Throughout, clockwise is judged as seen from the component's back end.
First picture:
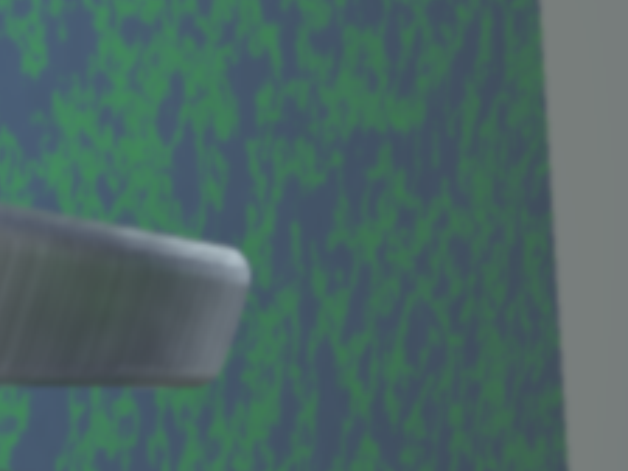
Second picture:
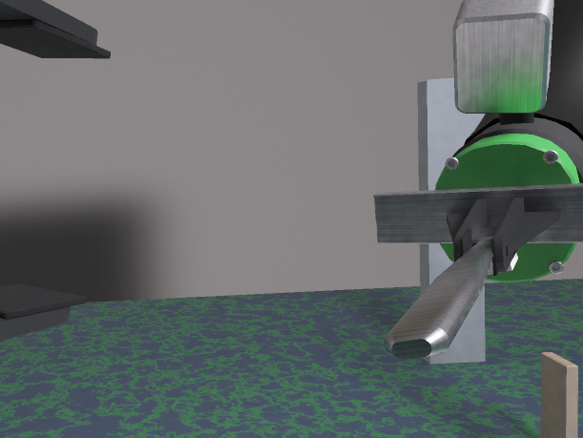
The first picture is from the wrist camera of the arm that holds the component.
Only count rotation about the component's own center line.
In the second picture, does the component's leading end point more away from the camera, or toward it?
Toward
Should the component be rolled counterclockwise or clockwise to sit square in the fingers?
Counterclockwise
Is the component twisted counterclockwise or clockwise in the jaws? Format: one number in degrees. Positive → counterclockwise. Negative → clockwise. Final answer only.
-13
